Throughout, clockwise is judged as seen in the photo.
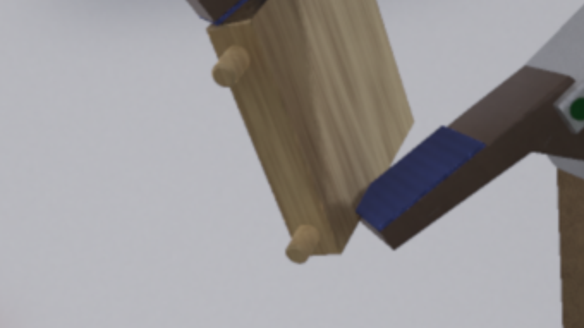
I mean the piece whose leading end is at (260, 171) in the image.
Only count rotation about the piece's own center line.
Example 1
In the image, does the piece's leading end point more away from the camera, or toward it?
Toward
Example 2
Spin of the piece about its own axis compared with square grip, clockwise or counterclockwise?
Clockwise
